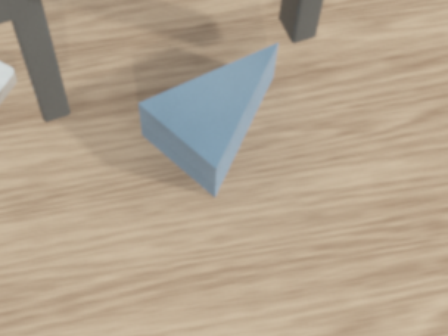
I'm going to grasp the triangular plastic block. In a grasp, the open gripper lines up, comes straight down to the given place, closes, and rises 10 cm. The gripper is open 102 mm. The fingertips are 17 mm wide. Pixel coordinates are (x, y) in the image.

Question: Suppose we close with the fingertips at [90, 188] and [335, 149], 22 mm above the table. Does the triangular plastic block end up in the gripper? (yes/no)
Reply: no
